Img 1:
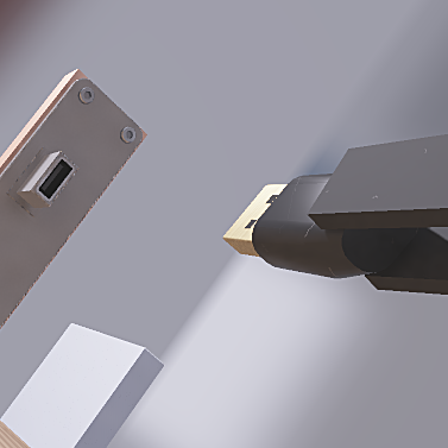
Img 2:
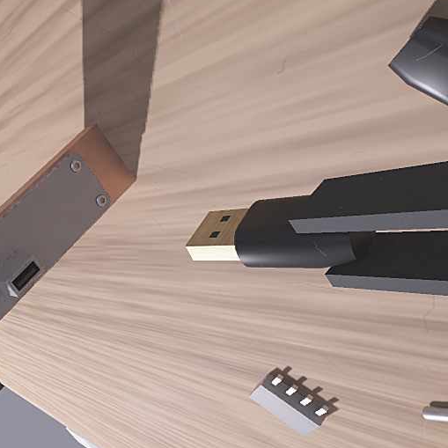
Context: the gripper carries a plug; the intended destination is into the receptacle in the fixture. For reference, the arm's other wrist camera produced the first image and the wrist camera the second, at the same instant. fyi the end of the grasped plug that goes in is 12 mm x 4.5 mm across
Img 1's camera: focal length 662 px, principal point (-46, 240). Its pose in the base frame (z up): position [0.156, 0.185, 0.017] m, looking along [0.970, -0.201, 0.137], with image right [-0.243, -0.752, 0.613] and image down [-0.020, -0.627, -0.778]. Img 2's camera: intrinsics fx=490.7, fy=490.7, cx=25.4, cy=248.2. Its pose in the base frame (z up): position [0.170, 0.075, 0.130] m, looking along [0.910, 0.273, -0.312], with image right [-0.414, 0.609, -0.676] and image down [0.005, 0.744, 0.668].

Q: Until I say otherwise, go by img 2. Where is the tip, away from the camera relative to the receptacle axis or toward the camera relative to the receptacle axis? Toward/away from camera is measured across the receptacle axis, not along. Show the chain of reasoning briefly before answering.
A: Img 2: tip at (201, 235), receptacle at (26, 275)
Img 1: tip at (253, 219), receptacle at (55, 179)
Let g be the gap along the axis, d the offset away from img 2's camera, and s the offset downward in img 2
s ≈ -13.0 mm
In img 2 it looks 37.9 mm out along the axis: 0.42 g + 0.91 d + 0.07 s = 37.9
In img 1 it looks 32.0 mm out along the axis: 0.39 g - 0.92 d + 0.06 s = 32.0
Solving: g = 88.4 mm, d = 1.8 mm
Answer: Away

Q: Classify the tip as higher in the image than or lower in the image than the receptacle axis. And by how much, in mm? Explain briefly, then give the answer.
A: Tip at (201, 235), receptacle at (26, 275)
Gap along the axis ≈ 88.6 mm
Pushed straight in, it lands at (32, 242)
Its miss has a component of 33.7 px up in the image
Scale that way ≈ 2.59 px/mm
Offset = 33.7 / 2.59 = 13.0 mm
Answer: 13.0 mm higher

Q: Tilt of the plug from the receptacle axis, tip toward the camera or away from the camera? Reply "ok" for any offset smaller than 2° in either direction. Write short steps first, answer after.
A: Tip at (201, 235)
10 mm back along its center line: (243, 233)
If it were straight, that would be at (237, 234)
The difference has a component of 6.7 px away from the camera
At about 3.55 px/mm, that's 6.7 / 3.55 = 1.9 mm
Its tail end leans asin(1.9 / 10) = 11° that way, so its tip points toward the camera
Answer: Toward
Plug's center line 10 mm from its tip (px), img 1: (285, 221)
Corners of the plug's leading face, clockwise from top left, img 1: (266, 184), (285, 201), (240, 254), (221, 238)
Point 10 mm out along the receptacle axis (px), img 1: (69, 176)
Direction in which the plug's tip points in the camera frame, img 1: [-0.06, -0.06, 1.00]
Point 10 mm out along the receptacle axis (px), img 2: (37, 277)
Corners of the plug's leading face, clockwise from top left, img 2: (208, 210), (216, 226), (193, 261), (184, 245)
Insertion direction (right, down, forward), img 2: [-0.41, 0.01, 0.91]
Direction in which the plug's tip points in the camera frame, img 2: [-0.58, 0.02, 0.81]
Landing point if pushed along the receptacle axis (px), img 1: (53, 222)
